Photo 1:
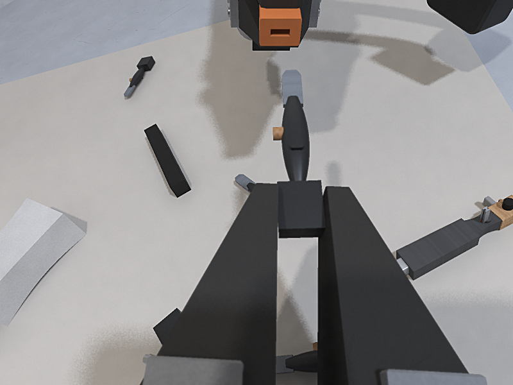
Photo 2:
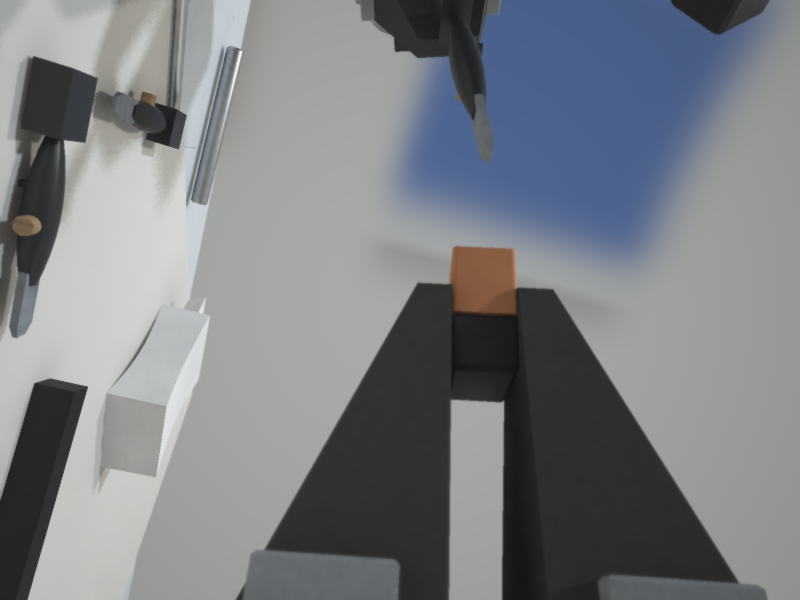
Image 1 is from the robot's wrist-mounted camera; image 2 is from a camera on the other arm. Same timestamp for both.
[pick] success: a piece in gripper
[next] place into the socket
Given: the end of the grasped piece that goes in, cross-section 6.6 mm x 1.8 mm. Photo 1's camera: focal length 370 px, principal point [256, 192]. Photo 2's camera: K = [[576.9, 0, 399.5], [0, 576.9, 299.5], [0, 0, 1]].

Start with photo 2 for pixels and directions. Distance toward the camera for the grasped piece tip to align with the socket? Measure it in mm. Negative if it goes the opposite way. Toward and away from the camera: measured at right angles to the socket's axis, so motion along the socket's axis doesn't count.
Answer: -2.2
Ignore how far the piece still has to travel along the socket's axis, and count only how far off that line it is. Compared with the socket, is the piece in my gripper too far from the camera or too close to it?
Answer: It's too close to the camera.
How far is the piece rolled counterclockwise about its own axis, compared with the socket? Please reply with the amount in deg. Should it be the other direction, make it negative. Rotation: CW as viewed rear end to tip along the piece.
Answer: 4
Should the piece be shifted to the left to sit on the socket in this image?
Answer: Yes
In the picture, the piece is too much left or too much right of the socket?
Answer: Too much right
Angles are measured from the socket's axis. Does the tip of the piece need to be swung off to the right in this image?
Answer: No.
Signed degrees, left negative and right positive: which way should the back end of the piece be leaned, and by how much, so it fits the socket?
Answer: +10°
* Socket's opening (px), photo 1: [280, 32]
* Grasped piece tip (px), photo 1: [291, 70]
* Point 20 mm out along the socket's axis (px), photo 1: [282, 62]
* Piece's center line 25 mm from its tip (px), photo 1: [294, 129]
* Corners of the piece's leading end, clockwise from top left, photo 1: [285, 70], [296, 69], [296, 71], [285, 72]
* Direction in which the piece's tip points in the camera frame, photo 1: [-0.01, -0.89, 0.45]
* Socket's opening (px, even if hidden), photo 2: [479, 270]
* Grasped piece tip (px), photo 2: [489, 156]
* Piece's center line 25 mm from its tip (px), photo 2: [469, 77]
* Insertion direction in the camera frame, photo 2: [-0.07, 0.87, -0.48]
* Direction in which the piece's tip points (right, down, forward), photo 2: [0.11, 0.87, -0.49]
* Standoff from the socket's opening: 27.6 mm
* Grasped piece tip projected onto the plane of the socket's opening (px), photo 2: [490, 264]
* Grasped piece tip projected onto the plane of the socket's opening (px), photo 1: [286, 28]
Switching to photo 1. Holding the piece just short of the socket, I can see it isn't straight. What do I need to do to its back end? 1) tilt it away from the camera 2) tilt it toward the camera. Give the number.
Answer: 2
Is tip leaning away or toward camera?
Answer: toward
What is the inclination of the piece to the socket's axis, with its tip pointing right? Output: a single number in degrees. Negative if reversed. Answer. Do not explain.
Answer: 2
